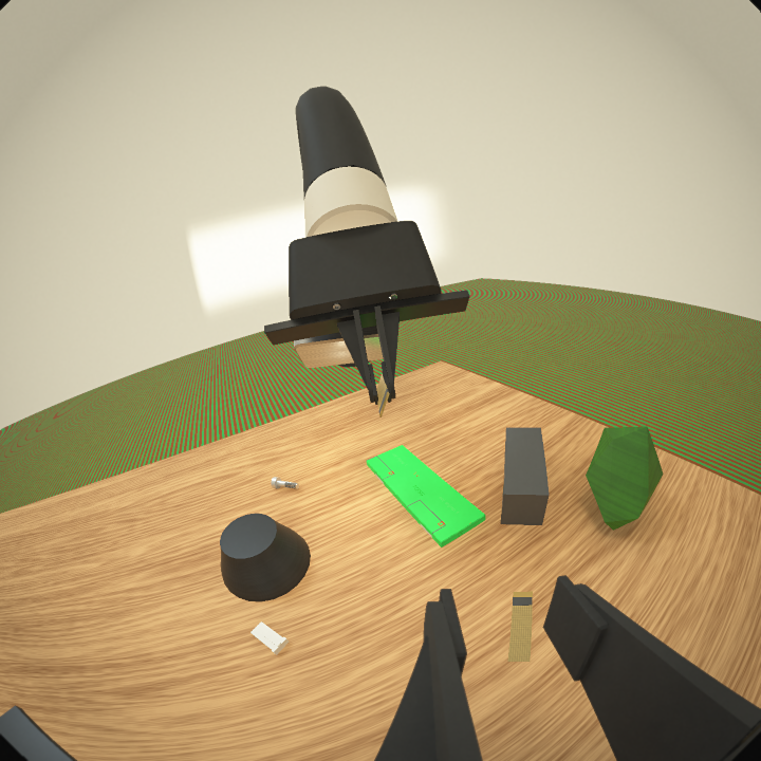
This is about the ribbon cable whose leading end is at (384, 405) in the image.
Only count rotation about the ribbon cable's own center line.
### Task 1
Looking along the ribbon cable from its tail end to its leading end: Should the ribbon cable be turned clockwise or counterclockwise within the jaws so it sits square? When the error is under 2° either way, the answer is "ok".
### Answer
Clockwise
